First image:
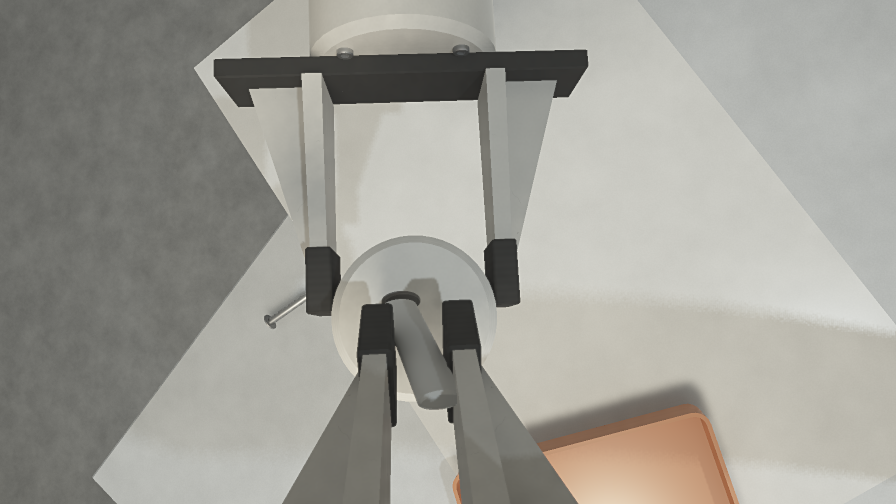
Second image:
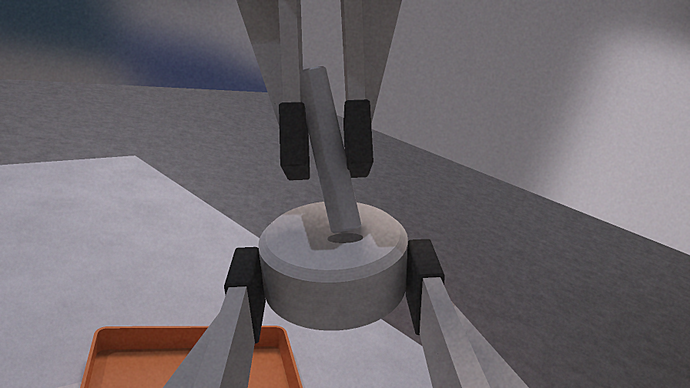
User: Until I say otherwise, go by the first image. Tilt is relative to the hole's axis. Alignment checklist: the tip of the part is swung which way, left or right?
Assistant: left
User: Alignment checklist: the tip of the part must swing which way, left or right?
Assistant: right
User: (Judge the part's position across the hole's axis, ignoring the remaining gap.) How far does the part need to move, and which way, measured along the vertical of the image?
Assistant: 1.4 mm toward the top
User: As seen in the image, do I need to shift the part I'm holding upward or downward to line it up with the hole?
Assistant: upward
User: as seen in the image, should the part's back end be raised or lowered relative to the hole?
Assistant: it should be raised.
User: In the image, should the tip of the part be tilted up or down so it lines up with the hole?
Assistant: down
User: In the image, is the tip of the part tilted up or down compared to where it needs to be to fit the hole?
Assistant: up
